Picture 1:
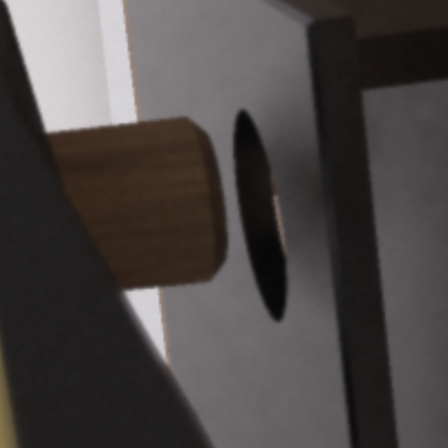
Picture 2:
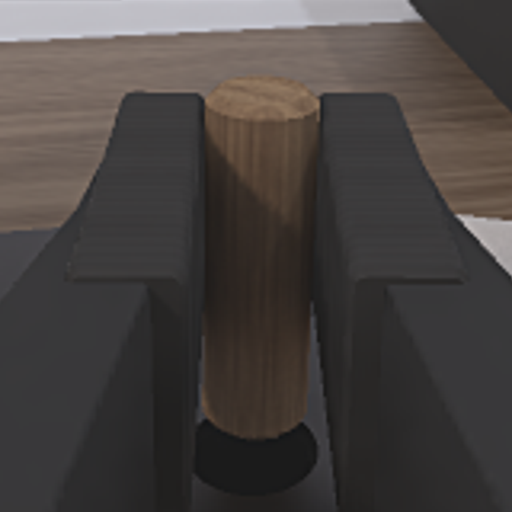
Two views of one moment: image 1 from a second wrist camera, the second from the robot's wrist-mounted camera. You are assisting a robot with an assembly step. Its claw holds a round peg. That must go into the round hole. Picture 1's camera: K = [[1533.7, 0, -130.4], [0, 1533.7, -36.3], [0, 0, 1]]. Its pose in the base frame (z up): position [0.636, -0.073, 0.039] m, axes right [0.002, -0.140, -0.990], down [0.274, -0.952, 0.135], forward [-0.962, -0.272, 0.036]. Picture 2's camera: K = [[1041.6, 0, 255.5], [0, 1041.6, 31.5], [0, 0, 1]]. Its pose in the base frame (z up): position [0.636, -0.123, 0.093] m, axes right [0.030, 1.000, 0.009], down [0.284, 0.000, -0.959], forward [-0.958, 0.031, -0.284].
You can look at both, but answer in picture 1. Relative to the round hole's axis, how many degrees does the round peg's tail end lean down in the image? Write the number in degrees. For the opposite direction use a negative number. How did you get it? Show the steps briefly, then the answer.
Tip at (213, 196)
10 mm back along its center line: (66, 212)
If it were straight, that would be at (66, 215)
The difference has a component of 2.8 px up in the image
At about 14.92 px/mm, that's 2.8 / 14.92 = 0.2 mm
Its tail end leans asin(0.2 / 10) = 1° that way, so its tip points down in the image
Answer: -1
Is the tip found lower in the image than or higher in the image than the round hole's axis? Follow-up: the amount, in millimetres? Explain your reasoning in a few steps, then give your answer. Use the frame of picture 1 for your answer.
Tip at (213, 196), round hole at (258, 214)
Gap along the axis ≈ 2.4 mm
Pushed straight in, it lands at (248, 192)
Its miss has a component of 23.3 px up in the image
Scale that way ≈ 15.21 px/mm
Offset = 23.3 / 15.21 = 1.5 mm
Answer: 1.5 mm higher
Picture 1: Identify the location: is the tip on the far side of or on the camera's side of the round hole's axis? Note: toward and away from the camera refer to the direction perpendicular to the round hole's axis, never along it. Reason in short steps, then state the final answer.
Picture 1: tip at (213, 196), round hole at (258, 214)
Picture 2: tip at (254, 412), round hole at (251, 448)
Let g be the gap along the axis, d the offset away from picture 1's camera, and s the offset downward in picture 1
s ≈ -1.5 mm
In picture 1 it looks 2.7 mm out along the axis: 0.98 g + 0.18 d = 2.7
In picture 2 it looks 0.3 mm across the axis (right is positive): -0.47 d - 0.88 s = 0.3
Solving: g = 2.4 mm, d = 2.2 mm
Answer: Far side
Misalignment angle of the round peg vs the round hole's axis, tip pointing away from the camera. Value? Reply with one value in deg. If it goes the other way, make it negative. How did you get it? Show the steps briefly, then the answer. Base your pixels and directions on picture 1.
If it were straight, the round peg would be seen about 81° from end-on
It's seen about 81° from end-on
Its tail end leans 81 - 81 = 0°
Answer: 0
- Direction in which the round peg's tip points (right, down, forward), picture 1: [0.99, -0.12, -0.05]
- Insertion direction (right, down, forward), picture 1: [0.99, -0.13, -0.04]
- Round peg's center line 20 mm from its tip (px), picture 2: (259, 243)
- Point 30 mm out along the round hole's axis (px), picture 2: (254, 186)
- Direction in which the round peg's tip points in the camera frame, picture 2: [-0.02, 0.96, 0.27]
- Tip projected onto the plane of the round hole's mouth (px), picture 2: (254, 431)
